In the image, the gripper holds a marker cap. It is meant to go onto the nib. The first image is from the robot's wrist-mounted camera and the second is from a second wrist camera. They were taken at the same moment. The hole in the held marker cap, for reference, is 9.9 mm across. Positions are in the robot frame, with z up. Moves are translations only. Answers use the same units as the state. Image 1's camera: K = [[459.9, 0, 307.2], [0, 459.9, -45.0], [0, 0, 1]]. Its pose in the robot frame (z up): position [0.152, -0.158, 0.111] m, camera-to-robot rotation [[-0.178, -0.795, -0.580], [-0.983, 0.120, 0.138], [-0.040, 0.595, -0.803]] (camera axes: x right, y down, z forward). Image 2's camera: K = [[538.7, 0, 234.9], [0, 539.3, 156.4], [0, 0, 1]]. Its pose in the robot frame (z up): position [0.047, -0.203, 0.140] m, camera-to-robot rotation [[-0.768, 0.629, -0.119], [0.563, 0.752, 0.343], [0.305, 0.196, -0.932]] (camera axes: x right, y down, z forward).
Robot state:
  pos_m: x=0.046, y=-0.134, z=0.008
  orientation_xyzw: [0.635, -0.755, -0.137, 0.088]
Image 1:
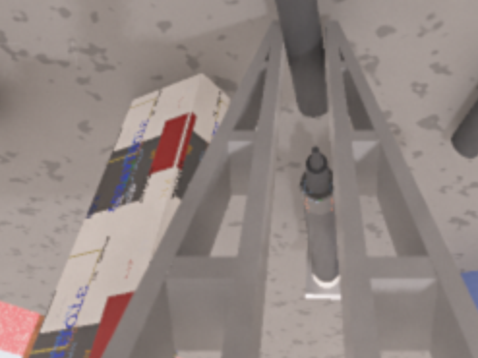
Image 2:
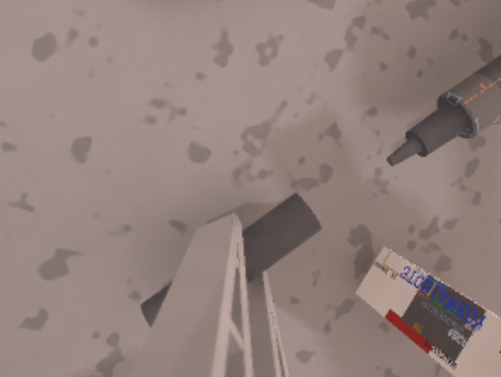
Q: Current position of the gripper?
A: x=0.046, y=-0.134, z=0.008

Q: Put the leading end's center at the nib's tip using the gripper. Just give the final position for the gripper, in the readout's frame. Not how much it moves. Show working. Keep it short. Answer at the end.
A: Now at x=0.046, y=-0.134, z=0.008
Move by x=-0.025, y=0.004, z=0.001
x: 0.046 - 0.025 = 0.021
y: -0.134 + 0.004 = -0.130
z: 0.008 + 0.001 = 0.009
Final answer: x=0.021, y=-0.130, z=0.009

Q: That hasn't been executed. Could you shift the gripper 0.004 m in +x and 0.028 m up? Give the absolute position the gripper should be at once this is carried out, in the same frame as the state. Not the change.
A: x=0.050, y=-0.134, z=0.036
